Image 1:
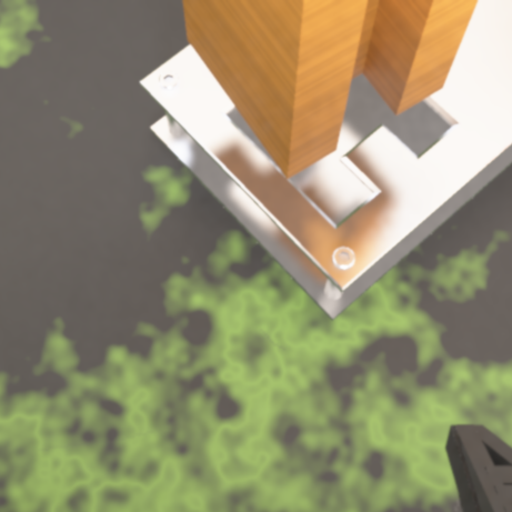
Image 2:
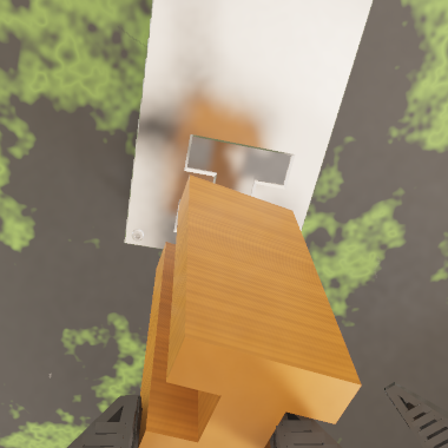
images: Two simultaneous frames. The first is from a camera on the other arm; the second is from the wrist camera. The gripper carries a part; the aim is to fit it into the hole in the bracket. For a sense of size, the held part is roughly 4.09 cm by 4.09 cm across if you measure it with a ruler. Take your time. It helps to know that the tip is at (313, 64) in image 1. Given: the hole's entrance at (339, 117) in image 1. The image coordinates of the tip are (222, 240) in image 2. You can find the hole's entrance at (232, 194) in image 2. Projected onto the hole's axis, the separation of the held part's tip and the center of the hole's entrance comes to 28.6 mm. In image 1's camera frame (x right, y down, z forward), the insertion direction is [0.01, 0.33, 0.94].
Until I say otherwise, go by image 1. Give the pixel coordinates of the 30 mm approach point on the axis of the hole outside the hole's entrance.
(352, 49)

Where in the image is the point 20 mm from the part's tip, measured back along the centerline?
(320, 8)

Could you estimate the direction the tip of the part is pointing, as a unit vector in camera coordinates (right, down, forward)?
[0.01, 0.33, 0.94]

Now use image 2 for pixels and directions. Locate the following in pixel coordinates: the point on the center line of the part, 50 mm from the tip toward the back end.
(229, 313)

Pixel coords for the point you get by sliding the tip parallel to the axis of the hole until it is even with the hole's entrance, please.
(219, 210)

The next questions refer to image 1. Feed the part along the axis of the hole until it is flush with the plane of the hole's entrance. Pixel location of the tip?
(305, 127)

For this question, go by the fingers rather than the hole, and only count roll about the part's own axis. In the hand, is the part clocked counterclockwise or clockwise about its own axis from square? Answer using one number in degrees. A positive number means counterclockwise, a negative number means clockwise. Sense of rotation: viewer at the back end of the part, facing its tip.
-20

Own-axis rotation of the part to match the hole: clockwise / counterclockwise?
counterclockwise

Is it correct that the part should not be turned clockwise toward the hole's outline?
Yes

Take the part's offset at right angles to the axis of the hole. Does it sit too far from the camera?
No.
